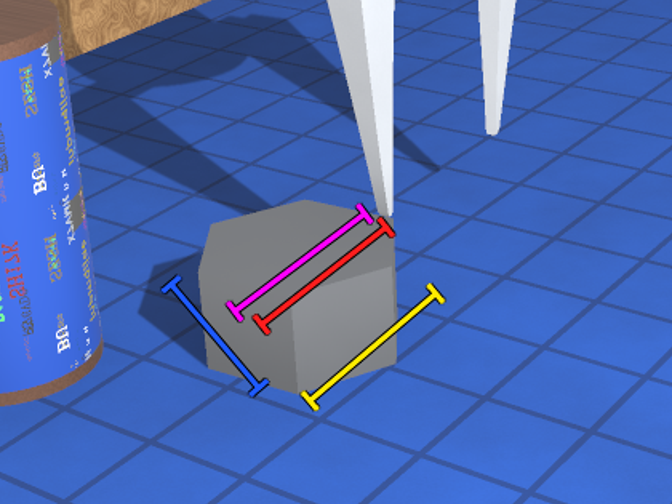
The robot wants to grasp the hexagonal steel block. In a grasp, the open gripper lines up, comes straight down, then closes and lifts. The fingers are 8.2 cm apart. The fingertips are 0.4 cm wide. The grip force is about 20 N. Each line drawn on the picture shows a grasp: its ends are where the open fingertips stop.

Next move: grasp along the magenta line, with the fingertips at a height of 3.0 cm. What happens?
It's held firmly, and lifts cleanly.
